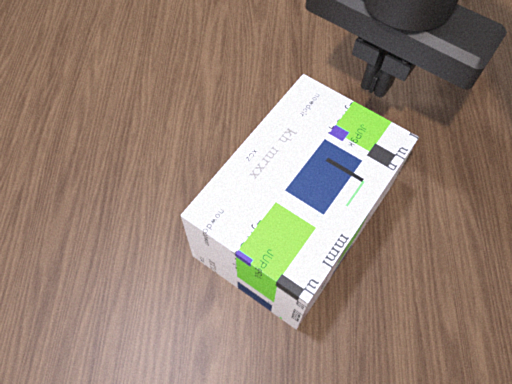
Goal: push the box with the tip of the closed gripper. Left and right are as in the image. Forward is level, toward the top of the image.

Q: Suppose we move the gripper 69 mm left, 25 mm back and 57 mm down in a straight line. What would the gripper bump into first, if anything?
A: The box
